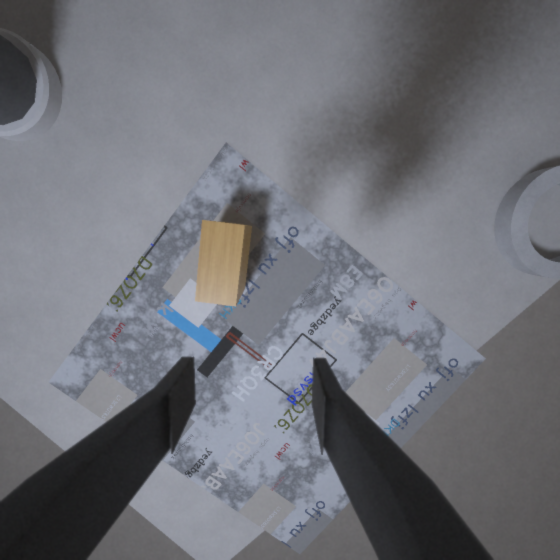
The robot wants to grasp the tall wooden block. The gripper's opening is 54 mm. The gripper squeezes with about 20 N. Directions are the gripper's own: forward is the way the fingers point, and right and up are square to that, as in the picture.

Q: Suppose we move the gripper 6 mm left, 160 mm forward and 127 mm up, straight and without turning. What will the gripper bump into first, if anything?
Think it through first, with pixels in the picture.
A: Path of the gripper's tip: [253, 381] to [259, 162]
Height above the table: 192 mm to 32 mm
Nothing is in the way.
Answer: Nothing
